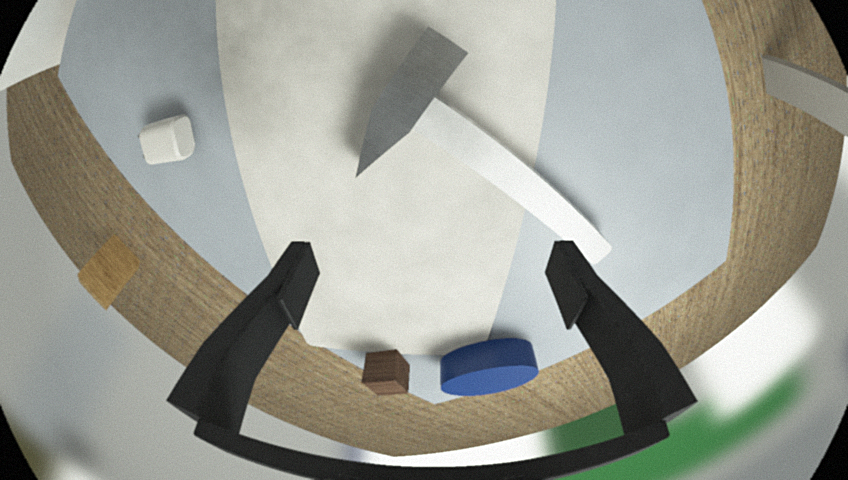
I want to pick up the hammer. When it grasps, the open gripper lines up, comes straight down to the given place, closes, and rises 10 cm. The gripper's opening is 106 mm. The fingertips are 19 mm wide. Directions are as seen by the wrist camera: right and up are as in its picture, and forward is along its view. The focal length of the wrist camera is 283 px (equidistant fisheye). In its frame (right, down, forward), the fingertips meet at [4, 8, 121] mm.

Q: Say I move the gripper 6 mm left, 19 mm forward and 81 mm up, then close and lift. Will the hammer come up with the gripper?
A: Yes.
